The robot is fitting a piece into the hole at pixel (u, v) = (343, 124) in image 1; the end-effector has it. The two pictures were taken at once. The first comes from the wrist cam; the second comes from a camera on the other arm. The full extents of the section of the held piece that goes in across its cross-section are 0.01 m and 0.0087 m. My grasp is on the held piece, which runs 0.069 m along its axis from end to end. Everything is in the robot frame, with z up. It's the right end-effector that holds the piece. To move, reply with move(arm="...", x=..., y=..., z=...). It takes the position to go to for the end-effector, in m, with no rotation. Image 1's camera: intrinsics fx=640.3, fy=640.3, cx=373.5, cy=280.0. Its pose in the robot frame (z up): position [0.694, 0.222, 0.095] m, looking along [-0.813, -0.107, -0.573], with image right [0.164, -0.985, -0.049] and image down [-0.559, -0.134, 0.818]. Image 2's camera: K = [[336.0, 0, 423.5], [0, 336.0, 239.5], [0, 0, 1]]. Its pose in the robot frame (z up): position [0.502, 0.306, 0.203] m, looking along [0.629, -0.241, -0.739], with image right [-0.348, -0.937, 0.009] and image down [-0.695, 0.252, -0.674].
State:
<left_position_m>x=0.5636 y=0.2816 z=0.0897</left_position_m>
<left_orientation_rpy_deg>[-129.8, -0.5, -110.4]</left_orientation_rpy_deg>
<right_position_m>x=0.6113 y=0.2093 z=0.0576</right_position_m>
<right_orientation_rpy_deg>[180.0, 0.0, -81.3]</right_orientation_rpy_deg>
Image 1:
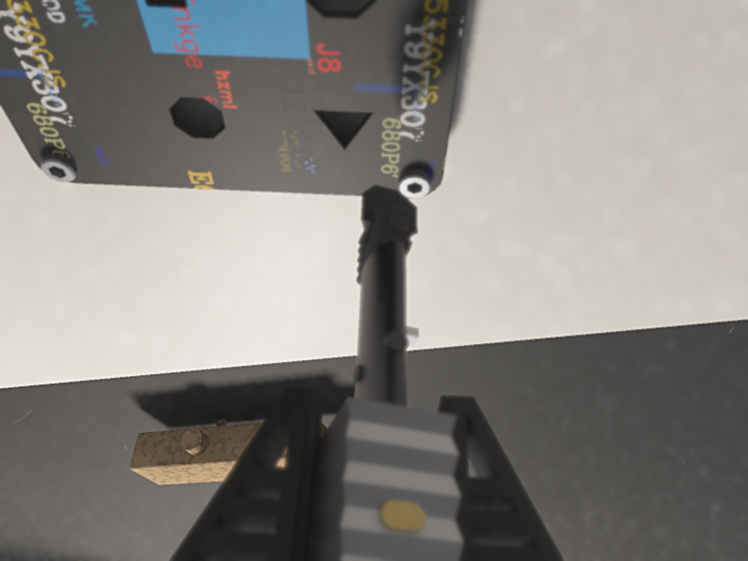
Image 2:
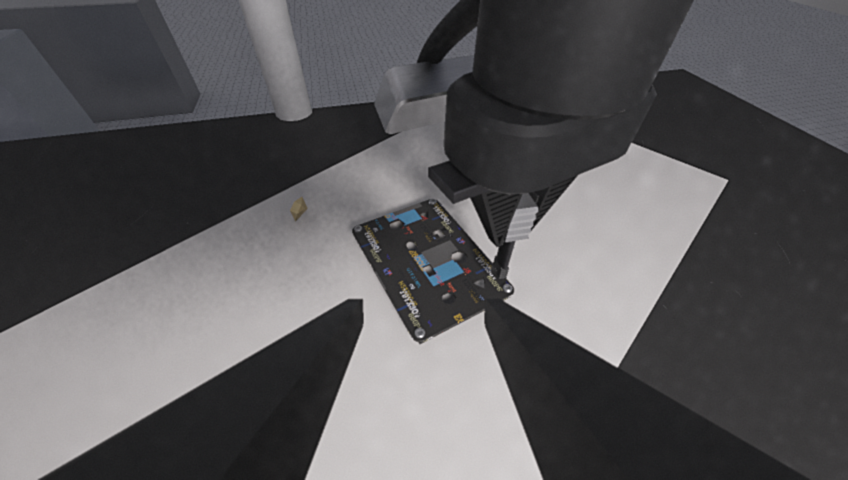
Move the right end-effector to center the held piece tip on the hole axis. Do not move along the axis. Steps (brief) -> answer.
Now at x=0.6113 y=0.2093 z=0.0576
Move by x=0.0058 y=0.0088 z=0.0000
x: 0.6113 + 0.0058 = 0.6171
y: 0.2093 + 0.0088 = 0.2181
z: 0.0576 + 0.0000 = 0.0576
So: move(arm="right", x=0.6171, y=0.2181, z=0.0576)
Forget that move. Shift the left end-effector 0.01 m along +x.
move(arm="left", x=0.5736, y=0.2816, z=0.0897)
